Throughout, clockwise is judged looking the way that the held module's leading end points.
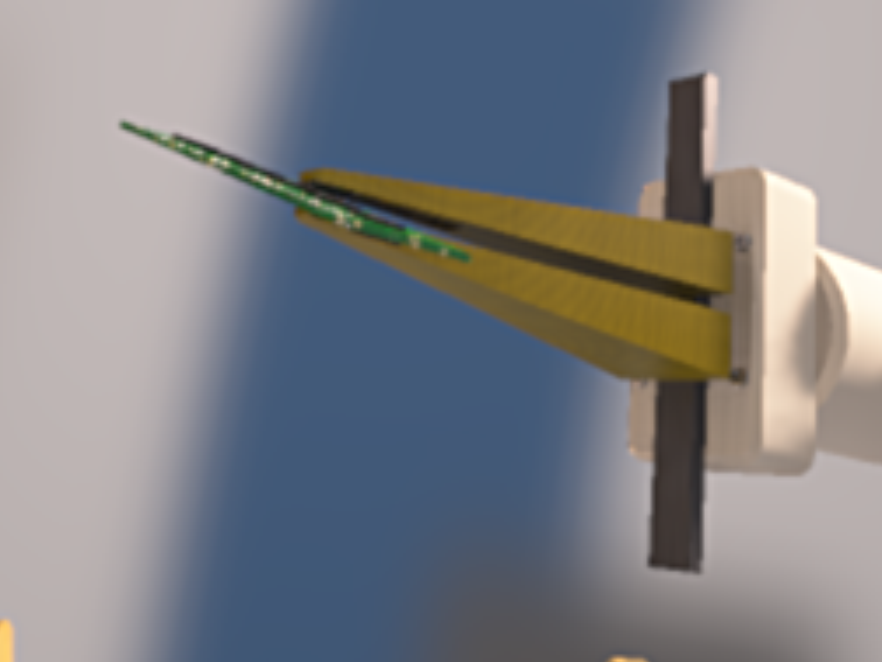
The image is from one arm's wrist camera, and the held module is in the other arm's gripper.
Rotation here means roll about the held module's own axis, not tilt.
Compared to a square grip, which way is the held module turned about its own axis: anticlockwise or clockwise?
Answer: anticlockwise
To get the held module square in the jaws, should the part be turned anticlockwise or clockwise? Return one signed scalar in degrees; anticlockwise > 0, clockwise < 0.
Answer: -20
